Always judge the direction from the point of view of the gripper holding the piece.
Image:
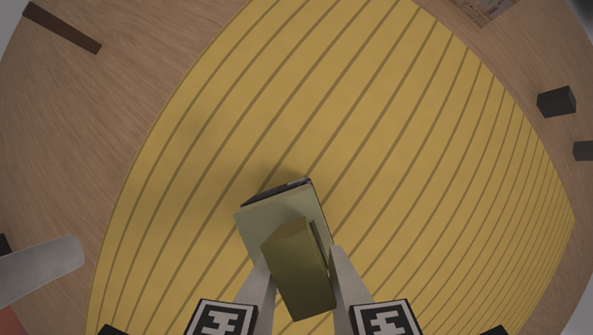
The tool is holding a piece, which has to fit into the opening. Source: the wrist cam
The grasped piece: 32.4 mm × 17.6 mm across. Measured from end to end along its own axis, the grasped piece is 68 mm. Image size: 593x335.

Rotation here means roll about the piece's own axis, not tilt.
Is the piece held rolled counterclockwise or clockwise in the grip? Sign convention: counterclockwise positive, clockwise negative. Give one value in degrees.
21
